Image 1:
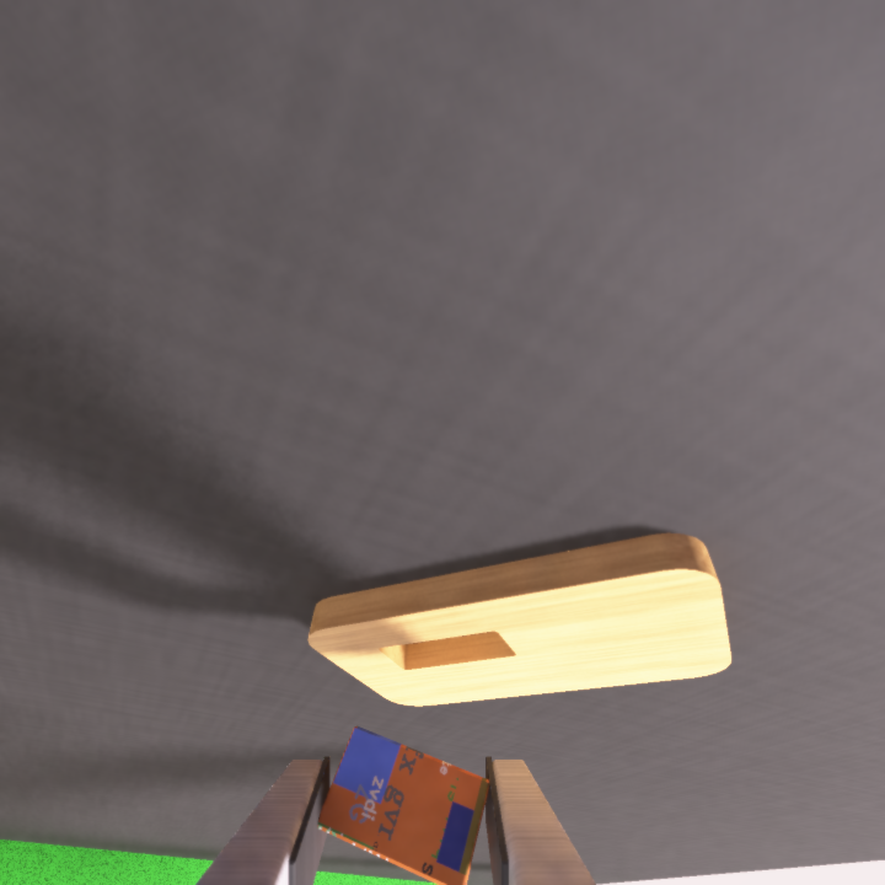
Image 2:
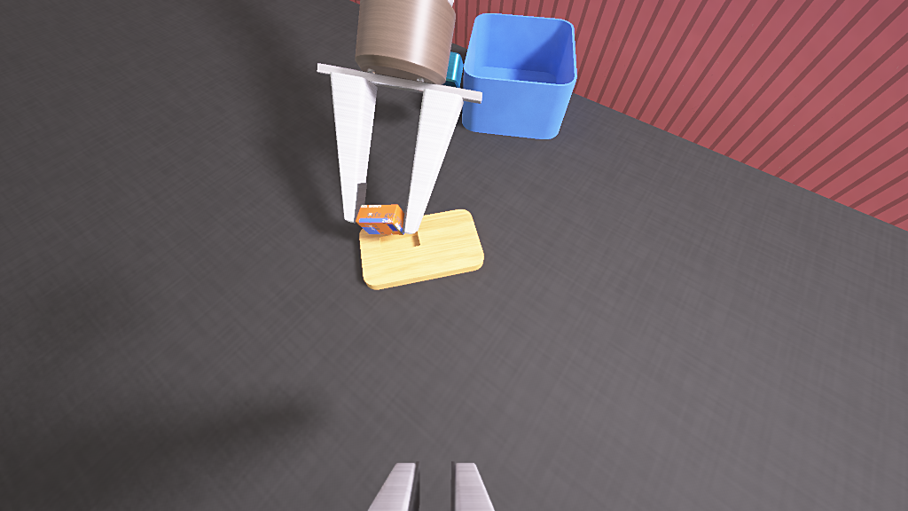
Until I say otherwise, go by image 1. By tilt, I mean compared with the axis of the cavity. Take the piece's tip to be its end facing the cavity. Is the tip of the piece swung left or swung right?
It's swung right.
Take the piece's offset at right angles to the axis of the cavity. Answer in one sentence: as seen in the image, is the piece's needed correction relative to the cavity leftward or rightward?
Its needed correction is rightward.
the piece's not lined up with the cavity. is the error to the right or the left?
to the left
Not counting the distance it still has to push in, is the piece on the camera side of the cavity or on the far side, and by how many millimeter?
On the far side, 2.3 mm.
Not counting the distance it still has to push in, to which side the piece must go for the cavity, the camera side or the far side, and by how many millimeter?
To the camera side, 2.3 mm.
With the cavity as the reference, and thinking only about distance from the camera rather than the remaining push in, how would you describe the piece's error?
Further from the camera than the target
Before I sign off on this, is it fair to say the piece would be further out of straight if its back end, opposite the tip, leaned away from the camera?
Yes
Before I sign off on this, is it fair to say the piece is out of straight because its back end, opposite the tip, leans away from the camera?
Yes
